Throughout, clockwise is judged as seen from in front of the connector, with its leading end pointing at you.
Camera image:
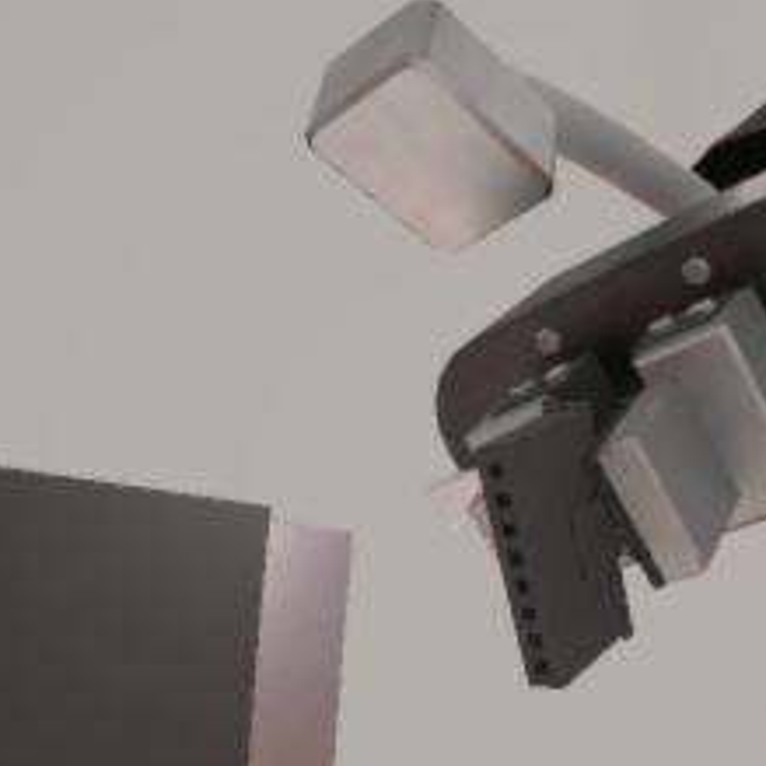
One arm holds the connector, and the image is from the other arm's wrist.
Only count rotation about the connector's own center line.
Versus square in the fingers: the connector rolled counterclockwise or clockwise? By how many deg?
clockwise, 15.3°
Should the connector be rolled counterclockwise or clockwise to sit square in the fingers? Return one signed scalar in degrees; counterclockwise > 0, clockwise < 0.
15.3
